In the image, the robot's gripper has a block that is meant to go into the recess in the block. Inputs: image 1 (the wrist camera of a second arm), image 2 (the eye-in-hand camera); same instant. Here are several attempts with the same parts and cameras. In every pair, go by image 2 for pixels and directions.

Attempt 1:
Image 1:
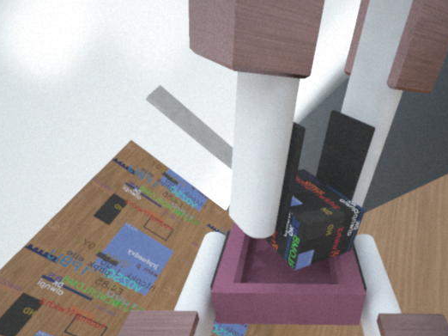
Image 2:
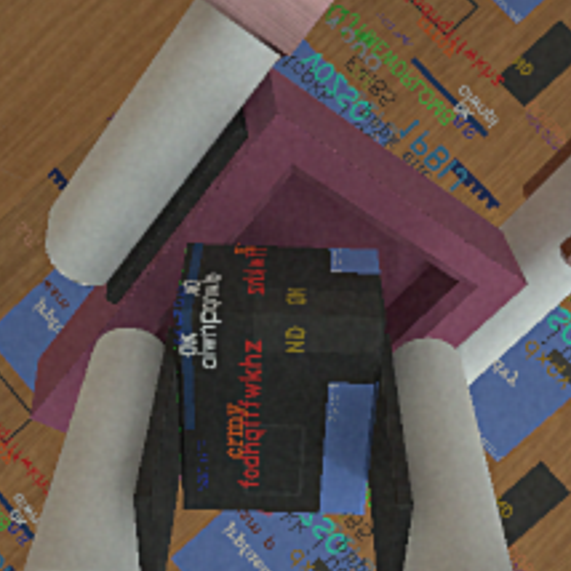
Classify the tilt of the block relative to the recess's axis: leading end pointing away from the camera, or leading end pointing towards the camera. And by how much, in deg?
Away, 7.1°
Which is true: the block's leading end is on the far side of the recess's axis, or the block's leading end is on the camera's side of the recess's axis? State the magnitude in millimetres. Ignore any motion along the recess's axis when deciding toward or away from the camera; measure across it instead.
Camera's side, 0.4 mm
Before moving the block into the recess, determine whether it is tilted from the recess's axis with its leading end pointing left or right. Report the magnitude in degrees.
Right, 5.8°
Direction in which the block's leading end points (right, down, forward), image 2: [0.00, -0.59, 0.81]

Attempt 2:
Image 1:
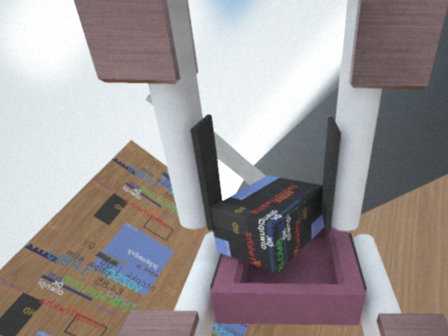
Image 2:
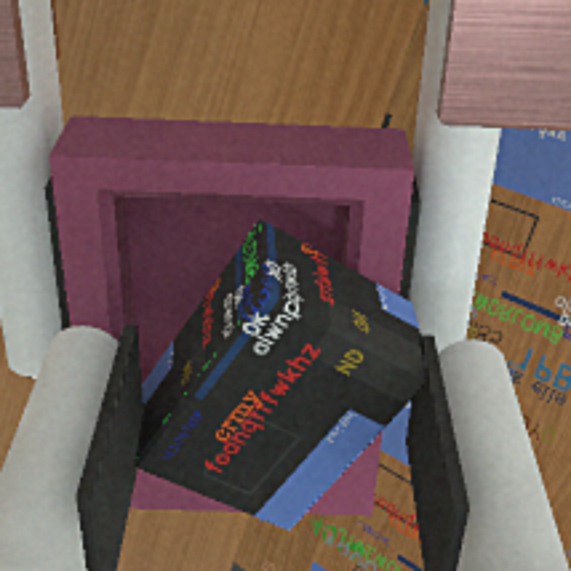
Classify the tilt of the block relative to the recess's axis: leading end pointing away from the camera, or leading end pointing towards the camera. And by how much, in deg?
Towards, 1.3°
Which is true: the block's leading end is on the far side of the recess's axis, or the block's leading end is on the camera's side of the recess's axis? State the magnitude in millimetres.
Far side, 1.1 mm
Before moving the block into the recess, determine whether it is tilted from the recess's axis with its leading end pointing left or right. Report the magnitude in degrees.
Left, 3.7°
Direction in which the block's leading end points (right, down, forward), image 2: [-0.06, -0.61, 0.79]

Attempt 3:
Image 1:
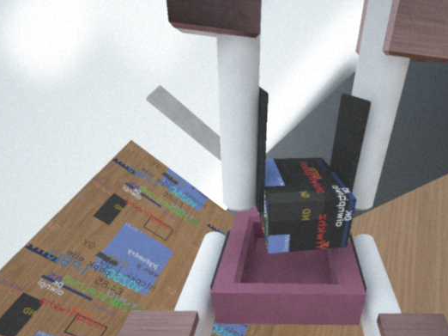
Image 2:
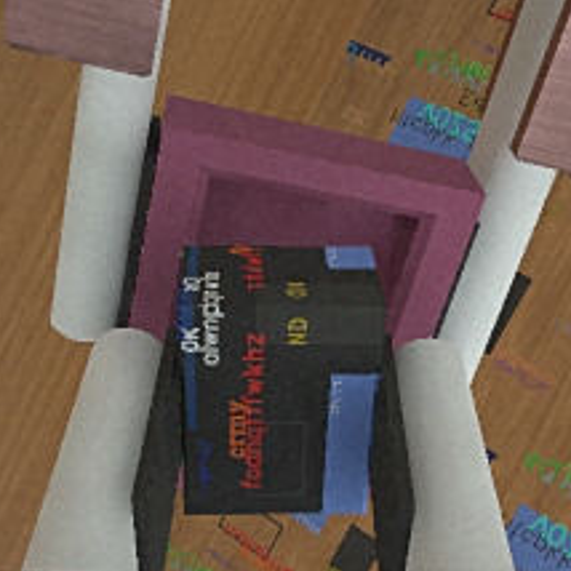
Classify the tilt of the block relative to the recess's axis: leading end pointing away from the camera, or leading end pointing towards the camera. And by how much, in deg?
Away, 1.6°
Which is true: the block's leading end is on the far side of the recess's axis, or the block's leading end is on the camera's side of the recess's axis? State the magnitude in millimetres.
Camera's side, 0.9 mm
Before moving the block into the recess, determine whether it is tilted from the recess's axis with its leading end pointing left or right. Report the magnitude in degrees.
Right, 1.6°
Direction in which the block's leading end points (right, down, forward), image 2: [-0.06, -0.54, 0.84]

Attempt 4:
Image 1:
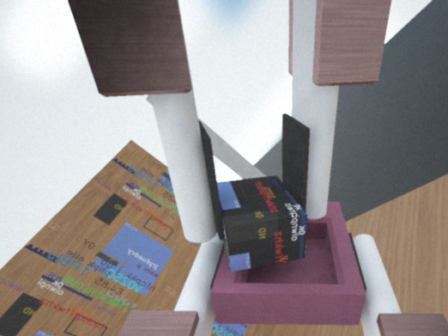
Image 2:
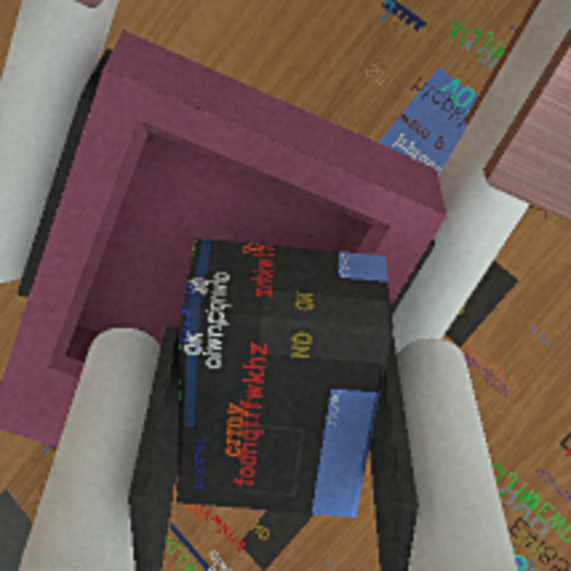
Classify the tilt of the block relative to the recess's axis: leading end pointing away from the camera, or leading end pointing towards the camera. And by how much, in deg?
0.0°
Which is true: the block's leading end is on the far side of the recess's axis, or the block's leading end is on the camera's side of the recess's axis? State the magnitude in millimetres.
Far side, 6.3 mm
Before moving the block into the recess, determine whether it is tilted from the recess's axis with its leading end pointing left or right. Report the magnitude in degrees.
0.0°
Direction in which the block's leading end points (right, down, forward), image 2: [0.01, -0.62, 0.79]

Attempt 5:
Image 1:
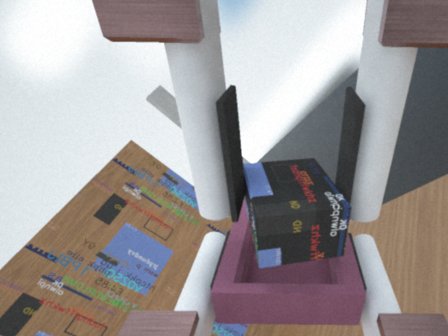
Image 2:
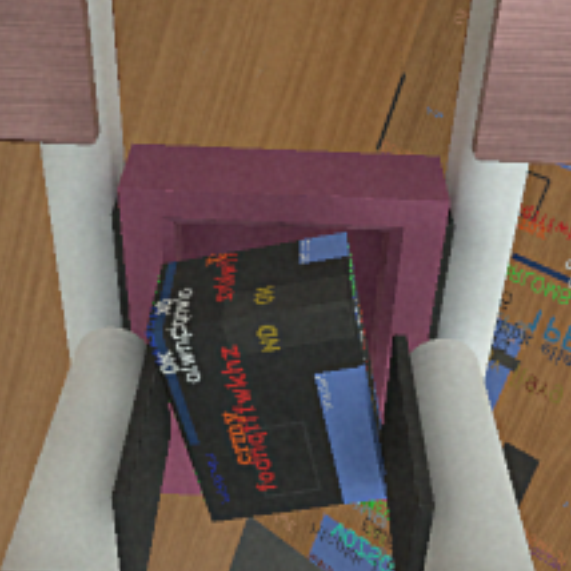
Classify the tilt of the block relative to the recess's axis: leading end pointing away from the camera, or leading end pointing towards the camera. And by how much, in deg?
Away, 3.4°
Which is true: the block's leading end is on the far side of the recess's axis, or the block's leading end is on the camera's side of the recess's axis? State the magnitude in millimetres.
Camera's side, 8.1 mm
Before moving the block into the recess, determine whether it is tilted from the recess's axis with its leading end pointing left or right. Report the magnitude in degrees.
Left, 0.2°
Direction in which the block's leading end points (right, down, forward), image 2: [0.00, -0.59, 0.81]

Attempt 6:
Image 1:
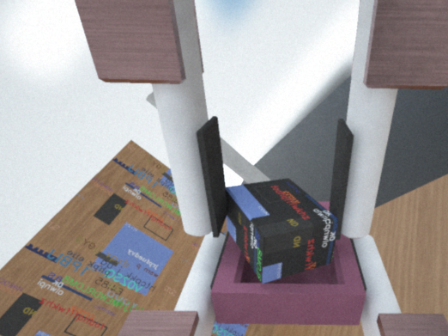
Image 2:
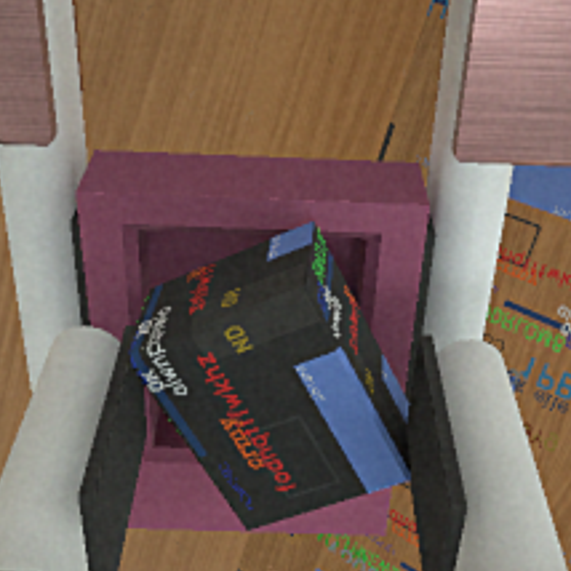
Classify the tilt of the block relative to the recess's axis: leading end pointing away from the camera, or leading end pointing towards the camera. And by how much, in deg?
Away, 0.7°
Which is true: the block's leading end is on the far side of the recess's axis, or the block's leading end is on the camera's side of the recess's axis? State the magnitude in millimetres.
Camera's side, 4.1 mm
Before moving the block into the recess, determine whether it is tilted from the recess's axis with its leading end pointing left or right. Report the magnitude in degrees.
Right, 3.6°
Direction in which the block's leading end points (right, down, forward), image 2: [0.06, -0.57, 0.82]
